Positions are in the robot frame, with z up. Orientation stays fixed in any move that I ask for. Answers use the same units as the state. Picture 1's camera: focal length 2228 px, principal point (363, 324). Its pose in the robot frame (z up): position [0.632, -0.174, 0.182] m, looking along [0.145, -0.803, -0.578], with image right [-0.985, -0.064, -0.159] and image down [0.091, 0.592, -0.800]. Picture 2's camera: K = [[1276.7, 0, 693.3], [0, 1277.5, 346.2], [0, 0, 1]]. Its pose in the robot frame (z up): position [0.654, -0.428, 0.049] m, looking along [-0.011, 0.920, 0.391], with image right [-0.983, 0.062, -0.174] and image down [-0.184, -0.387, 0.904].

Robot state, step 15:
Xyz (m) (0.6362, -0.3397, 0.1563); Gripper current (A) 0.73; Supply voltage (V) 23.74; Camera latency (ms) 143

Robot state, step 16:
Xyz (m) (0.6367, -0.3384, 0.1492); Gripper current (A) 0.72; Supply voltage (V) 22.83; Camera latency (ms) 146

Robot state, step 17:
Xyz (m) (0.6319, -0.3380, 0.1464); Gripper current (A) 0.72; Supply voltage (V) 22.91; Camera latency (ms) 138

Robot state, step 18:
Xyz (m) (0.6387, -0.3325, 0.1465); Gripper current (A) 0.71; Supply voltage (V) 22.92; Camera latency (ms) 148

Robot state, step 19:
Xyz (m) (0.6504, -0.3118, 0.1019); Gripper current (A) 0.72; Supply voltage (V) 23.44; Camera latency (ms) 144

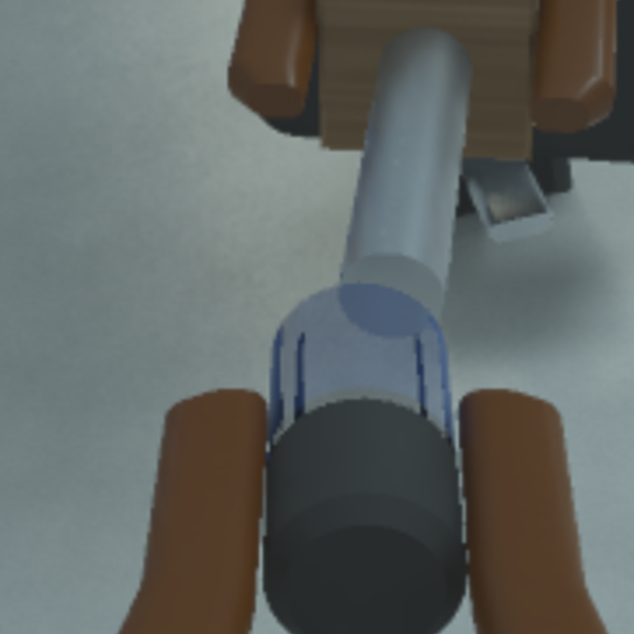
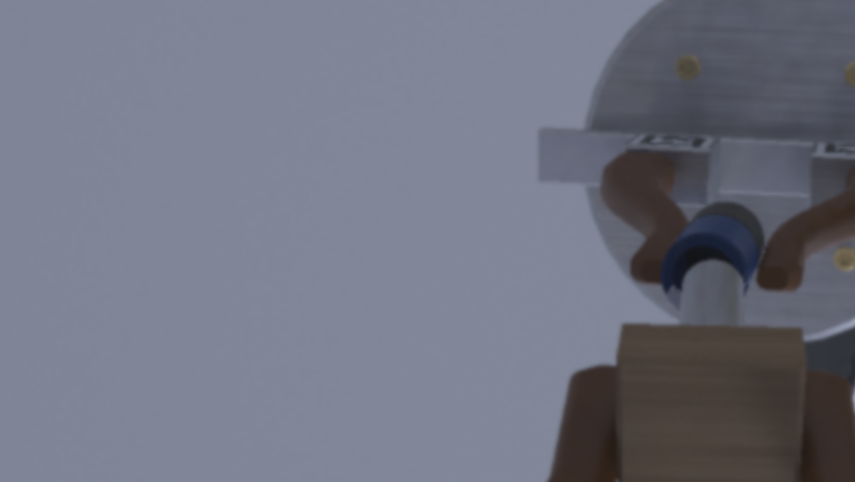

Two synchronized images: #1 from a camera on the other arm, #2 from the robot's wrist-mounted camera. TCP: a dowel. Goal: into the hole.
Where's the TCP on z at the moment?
0.1019 m
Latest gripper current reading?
0.72 A
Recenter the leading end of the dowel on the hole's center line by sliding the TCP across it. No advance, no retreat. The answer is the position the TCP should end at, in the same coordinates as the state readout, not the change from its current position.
(0.6524, -0.3117, 0.1031)
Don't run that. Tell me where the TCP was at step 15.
(0.6362, -0.3397, 0.1563)
